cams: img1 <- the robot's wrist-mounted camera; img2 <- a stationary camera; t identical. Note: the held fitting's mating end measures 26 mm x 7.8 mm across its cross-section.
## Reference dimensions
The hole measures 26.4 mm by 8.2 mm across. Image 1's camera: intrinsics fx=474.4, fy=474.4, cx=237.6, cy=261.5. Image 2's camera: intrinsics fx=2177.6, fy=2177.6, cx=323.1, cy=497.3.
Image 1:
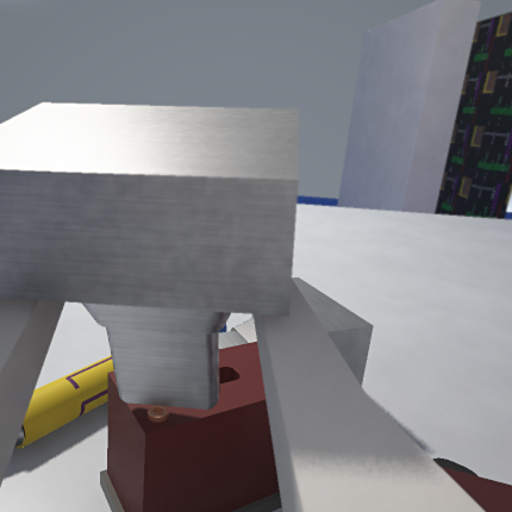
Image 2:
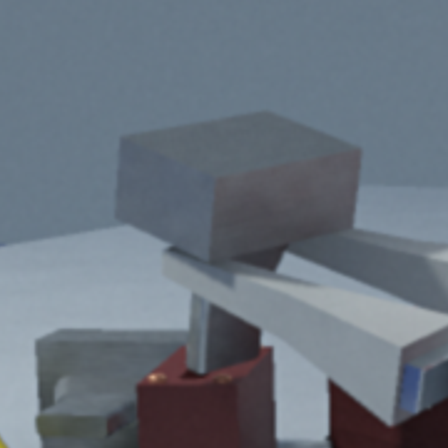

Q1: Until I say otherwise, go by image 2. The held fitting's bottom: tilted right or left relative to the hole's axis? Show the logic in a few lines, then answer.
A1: Bottom at [223, 362]
50 mm back along its center line: [236, 204]
If it were straight, that would be at [216, 196]
The difference has a component of 19.6 px right
At about 3.4 px/mm, that's 19.6 / 3.4 = 5.8 mm
Its back end leans asin(5.8 / 50) = 7° that way, so its bottom points left
Answer: left

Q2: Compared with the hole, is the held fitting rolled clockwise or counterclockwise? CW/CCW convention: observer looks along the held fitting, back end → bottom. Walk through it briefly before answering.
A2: Across its bottom, its midline runs from [192, 370] to [252, 353]
Matched to the hole, that would run from [215, 377] to [230, 347]
So it's rolled about 37° clockwise
Answer: clockwise

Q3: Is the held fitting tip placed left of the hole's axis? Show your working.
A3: Bottom at [223, 362], hole at [198, 371]
Gap along the axis ≈ 5.3 mm
Pushed straight in, it lands at [223, 379]
Its miss has a component of 25.0 px right
Scale that way ≈ 3.27 px/mm
Offset = 25.0 / 3.27 = 7.6 mm
Answer: no

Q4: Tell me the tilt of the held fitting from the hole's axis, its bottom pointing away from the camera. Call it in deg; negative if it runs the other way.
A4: 13

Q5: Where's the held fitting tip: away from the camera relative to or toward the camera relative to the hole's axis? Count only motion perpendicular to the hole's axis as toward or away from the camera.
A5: toward

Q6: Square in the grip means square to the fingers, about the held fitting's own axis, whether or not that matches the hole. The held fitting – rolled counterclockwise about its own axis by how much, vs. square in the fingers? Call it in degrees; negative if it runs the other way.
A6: -11

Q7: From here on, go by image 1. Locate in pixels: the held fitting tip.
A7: [170, 395]

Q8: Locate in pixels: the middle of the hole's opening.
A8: [198, 380]

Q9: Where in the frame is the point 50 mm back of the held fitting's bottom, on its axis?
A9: [151, 224]

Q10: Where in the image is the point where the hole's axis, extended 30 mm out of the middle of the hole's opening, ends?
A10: [205, 286]

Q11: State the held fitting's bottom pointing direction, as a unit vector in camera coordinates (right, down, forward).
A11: [0.00, 0.85, 0.52]

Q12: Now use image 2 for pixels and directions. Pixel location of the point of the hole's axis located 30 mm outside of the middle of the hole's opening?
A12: [194, 274]

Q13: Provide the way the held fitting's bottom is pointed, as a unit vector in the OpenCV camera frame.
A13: [-0.10, 0.89, 0.44]

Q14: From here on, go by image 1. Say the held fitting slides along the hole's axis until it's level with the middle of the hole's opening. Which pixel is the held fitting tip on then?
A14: [169, 412]

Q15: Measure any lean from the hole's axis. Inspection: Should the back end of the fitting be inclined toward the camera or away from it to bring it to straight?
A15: The back end should be inclined 13° away from the camera.

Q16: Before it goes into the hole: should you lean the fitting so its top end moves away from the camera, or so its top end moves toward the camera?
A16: away
